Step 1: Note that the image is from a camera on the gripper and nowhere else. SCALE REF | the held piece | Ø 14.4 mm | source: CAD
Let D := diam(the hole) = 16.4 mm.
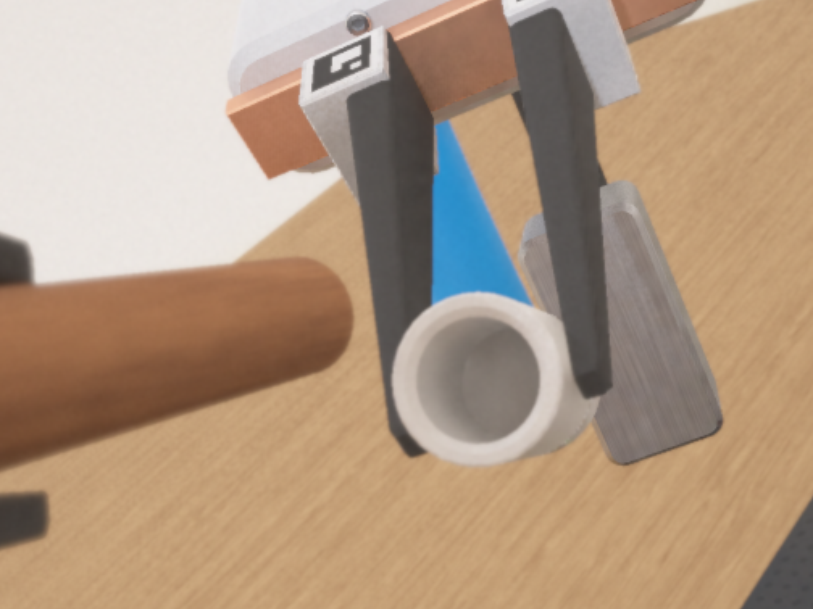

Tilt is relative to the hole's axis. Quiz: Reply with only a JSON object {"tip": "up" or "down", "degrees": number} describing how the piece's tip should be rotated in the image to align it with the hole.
{"tip": "down", "degrees": 9.8}
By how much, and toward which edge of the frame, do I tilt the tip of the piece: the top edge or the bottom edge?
9.8° toward the bottom edge
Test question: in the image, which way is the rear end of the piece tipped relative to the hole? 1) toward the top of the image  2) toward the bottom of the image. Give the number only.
2
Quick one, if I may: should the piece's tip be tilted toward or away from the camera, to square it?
Away
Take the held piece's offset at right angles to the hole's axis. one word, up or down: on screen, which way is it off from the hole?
up
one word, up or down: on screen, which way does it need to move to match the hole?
down
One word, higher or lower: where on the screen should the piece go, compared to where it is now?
lower
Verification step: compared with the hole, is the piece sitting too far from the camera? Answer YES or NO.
YES
